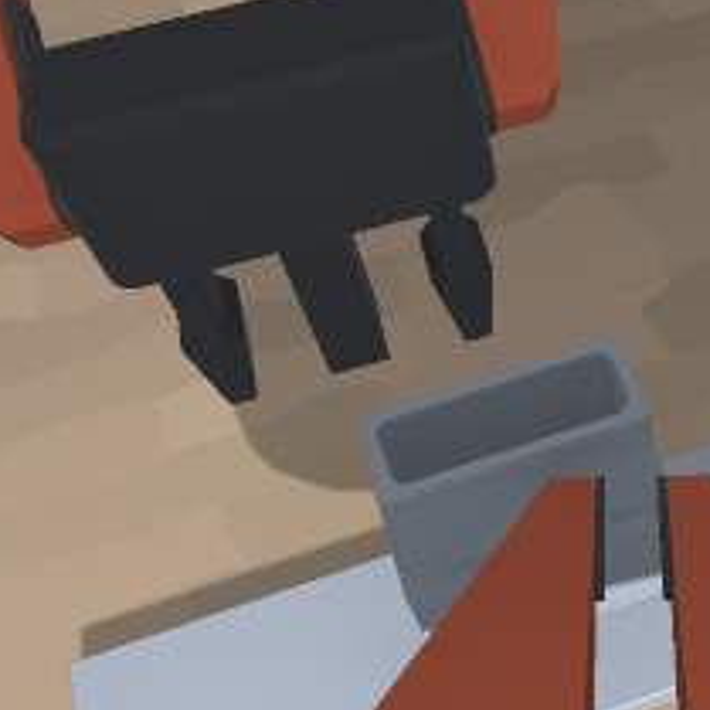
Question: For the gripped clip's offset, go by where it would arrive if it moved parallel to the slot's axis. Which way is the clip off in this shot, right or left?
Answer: It's off to the left.
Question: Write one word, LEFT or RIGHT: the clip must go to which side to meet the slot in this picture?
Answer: RIGHT
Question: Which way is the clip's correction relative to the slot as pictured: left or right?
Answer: Right
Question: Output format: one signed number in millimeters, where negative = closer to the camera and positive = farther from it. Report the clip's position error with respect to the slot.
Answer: -6
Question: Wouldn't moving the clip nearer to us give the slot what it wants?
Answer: No
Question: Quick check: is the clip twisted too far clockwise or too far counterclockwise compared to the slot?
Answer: clockwise
